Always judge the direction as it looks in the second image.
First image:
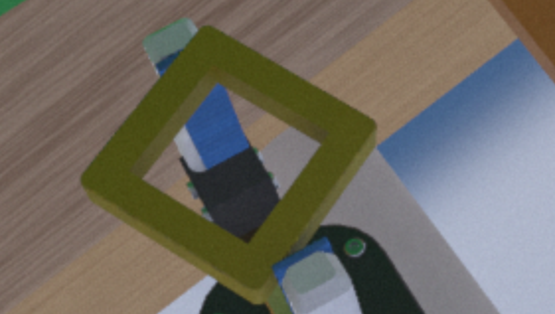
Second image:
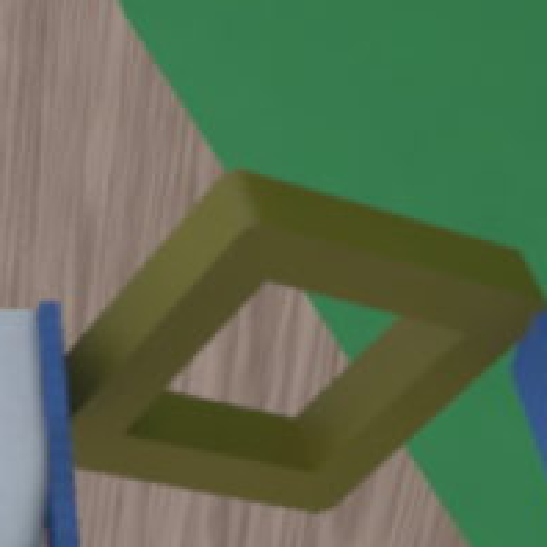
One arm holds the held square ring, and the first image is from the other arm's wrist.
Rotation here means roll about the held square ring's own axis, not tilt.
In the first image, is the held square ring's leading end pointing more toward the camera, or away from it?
Toward
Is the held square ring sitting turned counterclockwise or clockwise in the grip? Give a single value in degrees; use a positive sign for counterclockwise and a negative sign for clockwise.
-28
